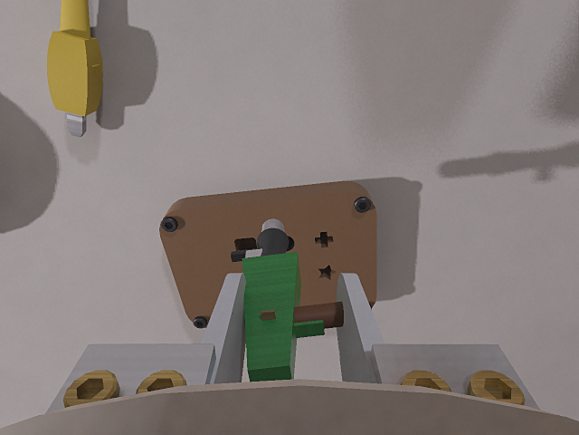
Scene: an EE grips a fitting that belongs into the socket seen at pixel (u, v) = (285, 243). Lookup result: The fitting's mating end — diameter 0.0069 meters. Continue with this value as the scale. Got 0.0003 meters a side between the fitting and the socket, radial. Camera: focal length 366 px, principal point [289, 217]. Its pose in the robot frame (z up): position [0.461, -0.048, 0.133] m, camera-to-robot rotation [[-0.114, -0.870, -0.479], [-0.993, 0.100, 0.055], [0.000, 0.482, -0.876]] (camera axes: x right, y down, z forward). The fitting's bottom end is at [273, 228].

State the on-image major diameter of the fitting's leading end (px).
22 px

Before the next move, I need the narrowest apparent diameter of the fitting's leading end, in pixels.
20 px

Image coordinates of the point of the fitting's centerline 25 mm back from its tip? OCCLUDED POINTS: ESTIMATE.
[272, 273]

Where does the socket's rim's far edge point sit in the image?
[284, 251]

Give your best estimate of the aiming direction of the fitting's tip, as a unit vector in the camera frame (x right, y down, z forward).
[-0.03, -0.42, 0.91]

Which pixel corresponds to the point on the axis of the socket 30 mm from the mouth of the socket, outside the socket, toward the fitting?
[284, 294]

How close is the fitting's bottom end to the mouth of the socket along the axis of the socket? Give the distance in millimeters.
24.4 mm

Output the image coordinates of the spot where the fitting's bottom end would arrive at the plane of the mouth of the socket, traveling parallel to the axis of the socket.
[275, 194]

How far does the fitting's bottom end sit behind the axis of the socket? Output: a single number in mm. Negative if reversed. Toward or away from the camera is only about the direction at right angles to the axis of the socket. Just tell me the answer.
-21.1

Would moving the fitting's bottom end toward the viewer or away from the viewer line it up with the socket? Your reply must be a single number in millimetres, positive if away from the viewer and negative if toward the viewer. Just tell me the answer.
21.1

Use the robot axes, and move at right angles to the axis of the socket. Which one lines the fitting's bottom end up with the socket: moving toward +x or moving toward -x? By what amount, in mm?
-x, 21.6 mm

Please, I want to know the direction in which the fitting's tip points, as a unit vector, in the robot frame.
[-0.07, 0.04, -1.00]

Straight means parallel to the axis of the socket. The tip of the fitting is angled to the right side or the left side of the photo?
It is angled to the left side.

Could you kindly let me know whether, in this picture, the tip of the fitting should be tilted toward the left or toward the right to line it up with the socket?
The tip should be tilted toward the right.

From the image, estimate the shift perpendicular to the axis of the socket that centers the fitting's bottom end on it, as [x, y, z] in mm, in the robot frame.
[-21.6, -0.9, 0.0]

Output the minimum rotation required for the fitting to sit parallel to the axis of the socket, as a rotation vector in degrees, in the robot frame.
[-2, -4, 0]

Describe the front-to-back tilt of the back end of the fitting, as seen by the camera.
Leaning toward the camera

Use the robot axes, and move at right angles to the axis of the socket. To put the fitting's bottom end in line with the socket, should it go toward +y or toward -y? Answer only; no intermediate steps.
-y

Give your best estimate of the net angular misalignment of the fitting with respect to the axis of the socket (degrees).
5°
